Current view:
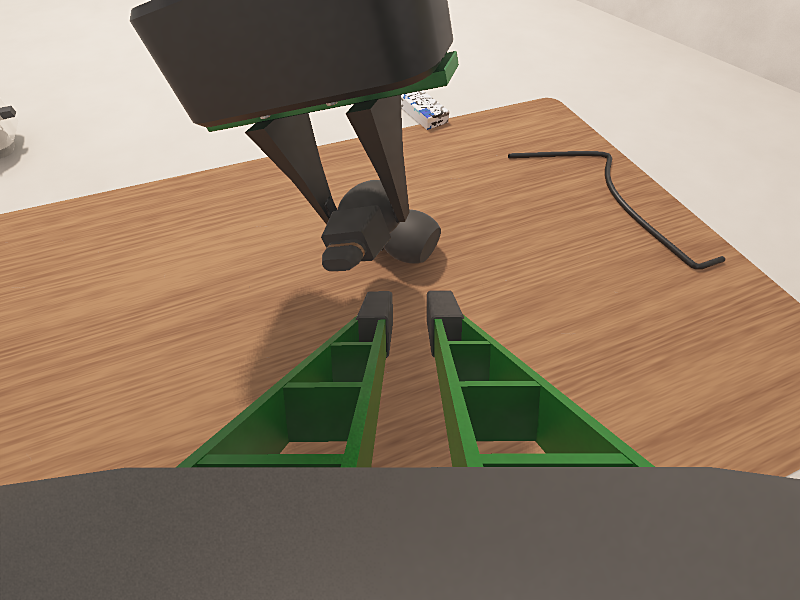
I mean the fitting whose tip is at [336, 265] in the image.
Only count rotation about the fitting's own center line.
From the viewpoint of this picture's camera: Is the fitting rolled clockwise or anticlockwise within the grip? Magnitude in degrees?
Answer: 3° anticlockwise
